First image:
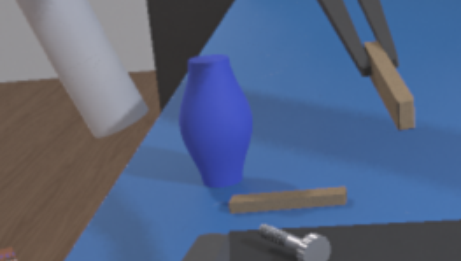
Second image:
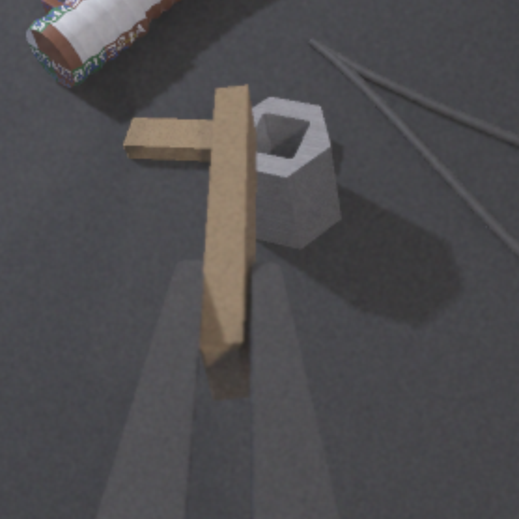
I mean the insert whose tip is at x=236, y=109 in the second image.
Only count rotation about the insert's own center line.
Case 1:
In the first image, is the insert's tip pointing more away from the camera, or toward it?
Toward
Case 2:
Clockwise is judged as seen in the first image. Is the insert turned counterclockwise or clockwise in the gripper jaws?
Clockwise
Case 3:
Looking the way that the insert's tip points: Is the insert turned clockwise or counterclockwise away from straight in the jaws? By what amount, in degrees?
Counterclockwise, 10.5°
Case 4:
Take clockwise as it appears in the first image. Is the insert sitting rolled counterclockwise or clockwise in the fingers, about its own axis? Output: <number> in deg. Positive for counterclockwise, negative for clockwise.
-10.5
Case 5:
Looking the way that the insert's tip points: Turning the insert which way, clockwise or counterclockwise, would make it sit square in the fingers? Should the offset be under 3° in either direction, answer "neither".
Clockwise
